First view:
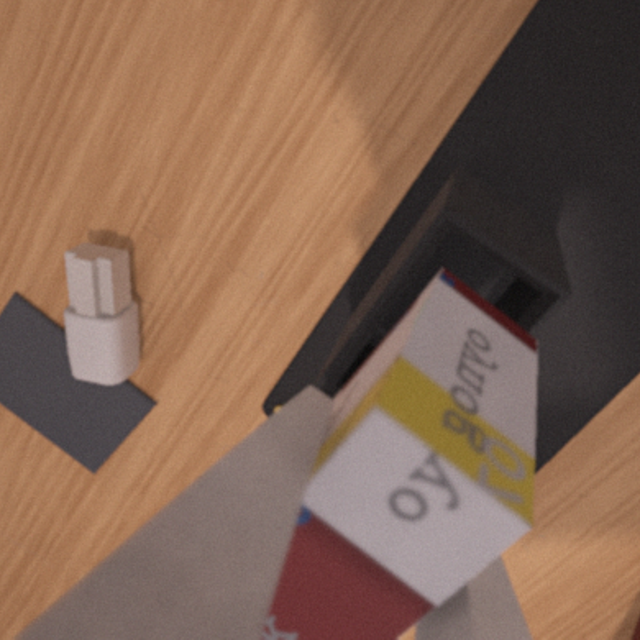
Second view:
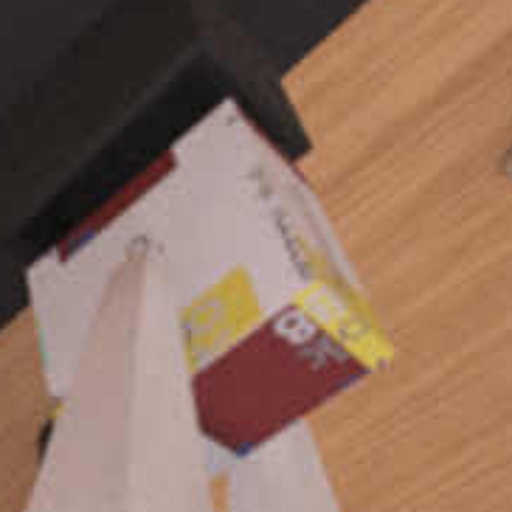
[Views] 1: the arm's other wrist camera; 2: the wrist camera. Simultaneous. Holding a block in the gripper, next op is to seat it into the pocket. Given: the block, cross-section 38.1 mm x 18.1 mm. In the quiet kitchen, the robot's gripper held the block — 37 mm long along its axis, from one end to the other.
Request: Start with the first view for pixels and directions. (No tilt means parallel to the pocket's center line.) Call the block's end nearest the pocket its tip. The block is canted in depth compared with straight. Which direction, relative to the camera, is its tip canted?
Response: Away from the camera
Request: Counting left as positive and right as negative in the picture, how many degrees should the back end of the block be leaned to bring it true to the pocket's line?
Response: -4.3°
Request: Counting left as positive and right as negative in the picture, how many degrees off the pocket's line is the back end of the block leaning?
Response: 4.3°
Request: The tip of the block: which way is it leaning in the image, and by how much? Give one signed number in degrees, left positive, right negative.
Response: -4.3°
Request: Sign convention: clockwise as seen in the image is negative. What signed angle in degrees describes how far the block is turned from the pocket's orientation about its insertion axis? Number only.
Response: -2.3
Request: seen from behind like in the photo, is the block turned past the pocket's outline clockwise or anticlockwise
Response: clockwise
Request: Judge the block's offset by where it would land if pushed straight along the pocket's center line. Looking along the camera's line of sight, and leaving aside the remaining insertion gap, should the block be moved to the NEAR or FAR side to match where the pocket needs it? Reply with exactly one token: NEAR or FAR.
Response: NEAR
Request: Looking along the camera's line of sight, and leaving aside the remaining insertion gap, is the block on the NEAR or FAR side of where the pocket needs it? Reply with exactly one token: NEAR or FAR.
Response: FAR
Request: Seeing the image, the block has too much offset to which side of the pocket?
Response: The left
